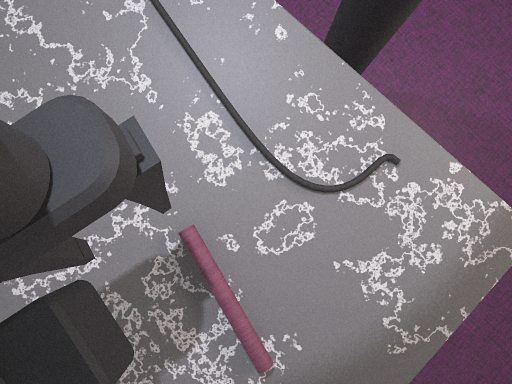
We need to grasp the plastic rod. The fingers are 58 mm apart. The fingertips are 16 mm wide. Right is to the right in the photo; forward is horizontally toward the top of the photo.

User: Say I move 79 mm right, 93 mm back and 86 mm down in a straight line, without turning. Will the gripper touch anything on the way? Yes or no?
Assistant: Yes
